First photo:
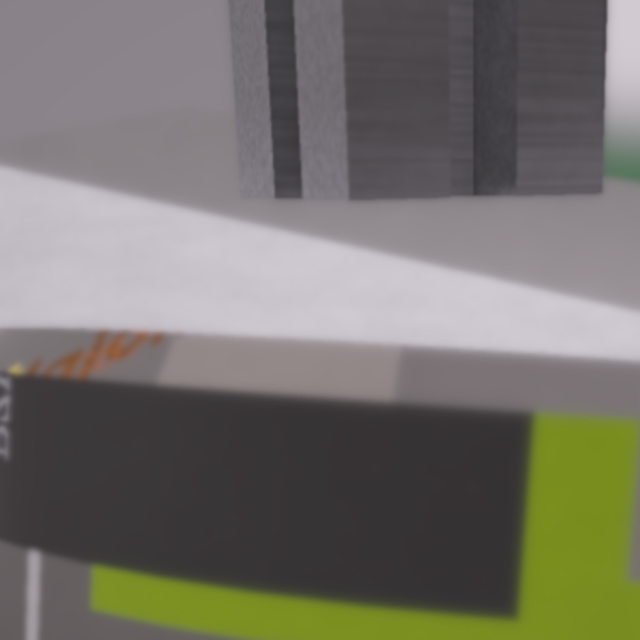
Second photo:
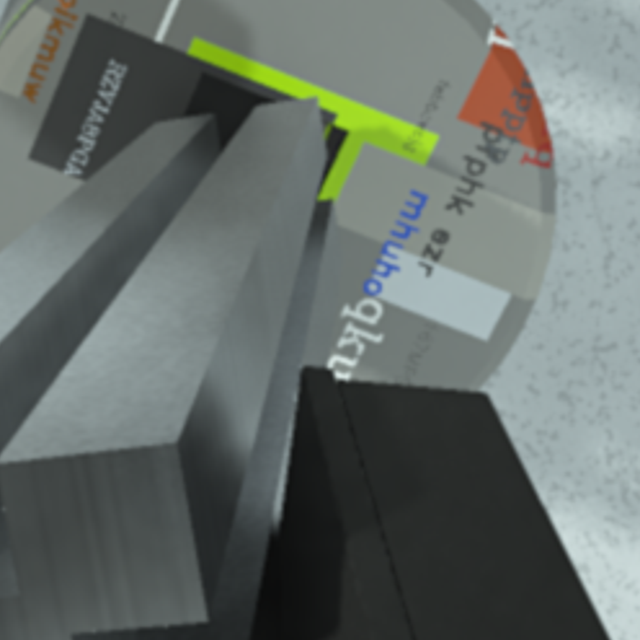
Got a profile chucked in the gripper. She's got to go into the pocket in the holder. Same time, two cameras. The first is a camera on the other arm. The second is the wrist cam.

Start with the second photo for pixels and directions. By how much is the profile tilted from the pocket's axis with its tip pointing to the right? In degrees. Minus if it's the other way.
+6

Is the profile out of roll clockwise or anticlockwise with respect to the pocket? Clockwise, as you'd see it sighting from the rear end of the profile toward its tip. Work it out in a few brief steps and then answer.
Across its tip, its midline runs from (169, 201) to (330, 177)
Matched to the pocket, that would run from (174, 156) to (323, 222)
So it's rolled about 33° anticlockwise
=> anticlockwise

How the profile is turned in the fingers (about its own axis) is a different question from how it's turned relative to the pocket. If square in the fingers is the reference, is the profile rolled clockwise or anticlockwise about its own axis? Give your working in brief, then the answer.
Across its tip, its midline runs from (169, 201) to (330, 177)
Square in the fingers, that would run from (168, 180) to (330, 198)
So it's rolled about 15° anticlockwise
=> anticlockwise

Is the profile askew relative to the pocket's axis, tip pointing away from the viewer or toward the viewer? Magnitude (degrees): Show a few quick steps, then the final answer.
Tip at (248, 189)
50 mm back along its center line: (188, 303)
If it were straight, that would be at (299, 408)
The difference has a component of 120.9 px toward the viewer
At about 14.42 px/mm, that's 120.9 / 14.42 = 8.4 mm
Its rear end leans asin(8.4 / 50) = 10° that way, so its tip points away from the viewer
=> away, 10 deg

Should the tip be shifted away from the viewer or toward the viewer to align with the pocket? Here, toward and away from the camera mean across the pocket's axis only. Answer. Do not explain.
away
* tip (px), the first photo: (413, 197)
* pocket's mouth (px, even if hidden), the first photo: (417, 361)
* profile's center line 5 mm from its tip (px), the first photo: (411, 102)
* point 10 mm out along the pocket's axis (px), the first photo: (429, 183)
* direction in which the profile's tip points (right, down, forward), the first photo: [0.02, 0.96, 0.29]
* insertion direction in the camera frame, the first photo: [-0.07, 0.99, 0.11]
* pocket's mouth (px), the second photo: (243, 172)
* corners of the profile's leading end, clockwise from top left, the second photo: (155, 123), (317, 95), (342, 256), (182, 279)
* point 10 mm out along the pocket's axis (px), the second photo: (250, 202)
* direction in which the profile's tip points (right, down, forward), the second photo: [0.22, -0.20, 0.95]
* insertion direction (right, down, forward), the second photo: [0.08, -0.33, 0.94]
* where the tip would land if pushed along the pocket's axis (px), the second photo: (242, 163)
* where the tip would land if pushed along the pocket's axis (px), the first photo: (402, 360)

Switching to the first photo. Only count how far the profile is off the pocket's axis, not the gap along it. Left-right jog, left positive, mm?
-0.9 mm

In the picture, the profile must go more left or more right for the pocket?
More right
